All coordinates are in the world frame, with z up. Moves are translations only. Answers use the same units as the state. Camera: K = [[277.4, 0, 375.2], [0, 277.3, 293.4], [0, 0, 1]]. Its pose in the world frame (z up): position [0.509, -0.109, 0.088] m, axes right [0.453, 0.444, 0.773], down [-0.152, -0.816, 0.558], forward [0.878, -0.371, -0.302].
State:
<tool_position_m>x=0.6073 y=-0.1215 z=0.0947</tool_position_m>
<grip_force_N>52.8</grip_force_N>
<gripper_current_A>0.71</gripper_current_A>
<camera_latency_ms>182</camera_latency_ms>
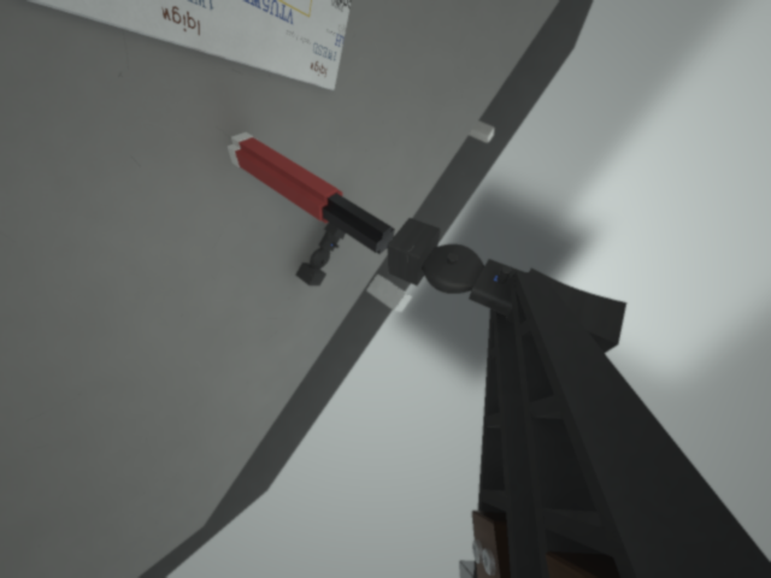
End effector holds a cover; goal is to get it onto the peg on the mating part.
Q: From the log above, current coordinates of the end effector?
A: x=0.6073 y=-0.1215 z=0.0947
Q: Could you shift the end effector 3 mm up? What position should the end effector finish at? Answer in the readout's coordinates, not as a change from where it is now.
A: x=0.6073 y=-0.1215 z=0.0977
